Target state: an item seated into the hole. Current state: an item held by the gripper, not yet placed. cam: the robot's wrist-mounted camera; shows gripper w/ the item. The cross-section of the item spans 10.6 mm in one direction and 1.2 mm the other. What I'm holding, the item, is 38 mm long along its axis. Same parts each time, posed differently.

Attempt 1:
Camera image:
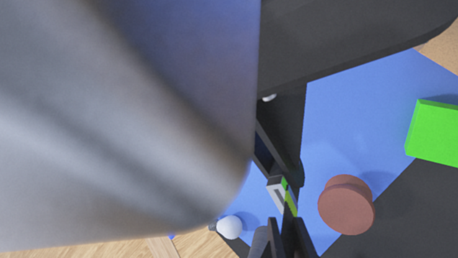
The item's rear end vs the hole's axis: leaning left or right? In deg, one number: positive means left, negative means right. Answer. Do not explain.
-2.7
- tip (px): [292, 195]
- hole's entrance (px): [281, 199]
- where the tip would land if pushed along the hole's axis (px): [292, 193]

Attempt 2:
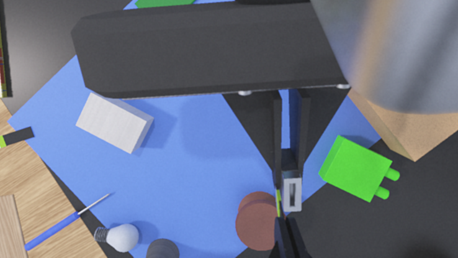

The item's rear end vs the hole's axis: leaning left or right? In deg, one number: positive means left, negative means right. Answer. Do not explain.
0.5
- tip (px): [277, 194]
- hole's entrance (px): [292, 195]
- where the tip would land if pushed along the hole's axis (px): [276, 193]

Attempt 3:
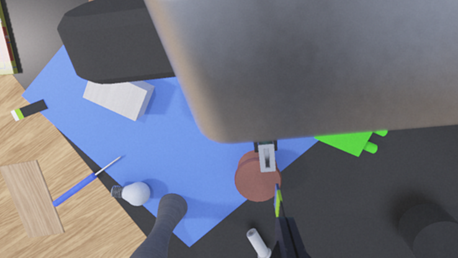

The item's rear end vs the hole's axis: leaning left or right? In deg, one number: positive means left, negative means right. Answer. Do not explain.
-2.5
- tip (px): [276, 194]
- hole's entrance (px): [267, 158]
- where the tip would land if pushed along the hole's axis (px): [271, 159]

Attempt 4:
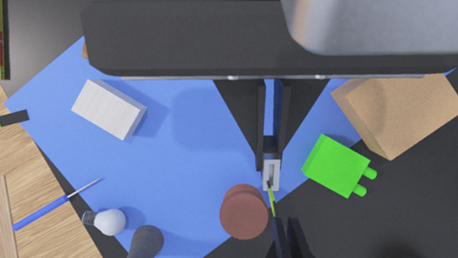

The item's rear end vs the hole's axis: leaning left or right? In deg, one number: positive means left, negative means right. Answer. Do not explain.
-4.7
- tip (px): [268, 189]
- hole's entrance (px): [271, 175]
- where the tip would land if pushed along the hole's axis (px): [265, 169]

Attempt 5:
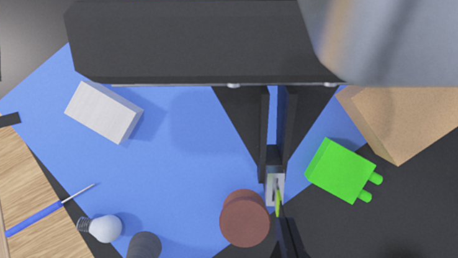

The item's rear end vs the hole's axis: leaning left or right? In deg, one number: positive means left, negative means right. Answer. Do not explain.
0.0
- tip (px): [276, 194]
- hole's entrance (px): [275, 190]
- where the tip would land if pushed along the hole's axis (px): [275, 190]

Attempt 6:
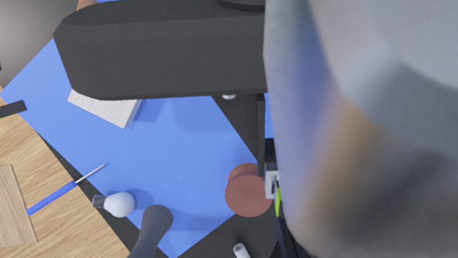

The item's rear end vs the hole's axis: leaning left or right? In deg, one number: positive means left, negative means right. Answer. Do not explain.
0.0
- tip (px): [276, 189]
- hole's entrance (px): [274, 185]
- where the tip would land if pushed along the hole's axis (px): [273, 175]

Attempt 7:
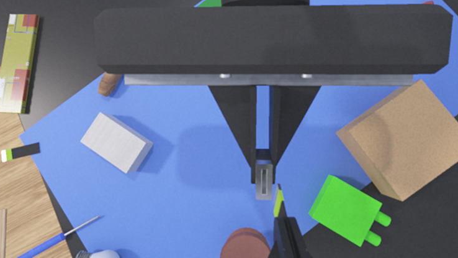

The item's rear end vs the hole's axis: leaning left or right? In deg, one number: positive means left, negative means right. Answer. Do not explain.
-0.8
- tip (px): [276, 194]
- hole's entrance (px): [264, 182]
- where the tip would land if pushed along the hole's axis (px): [274, 183]

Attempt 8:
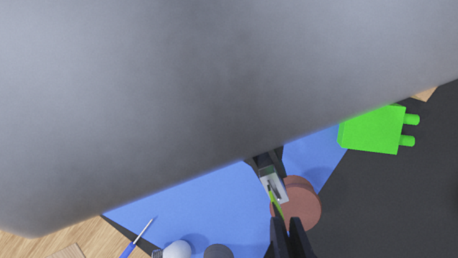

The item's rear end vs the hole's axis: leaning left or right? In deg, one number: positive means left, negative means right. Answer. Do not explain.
-2.5
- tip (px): [273, 193]
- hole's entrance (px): [274, 189]
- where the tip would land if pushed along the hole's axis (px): [272, 187]
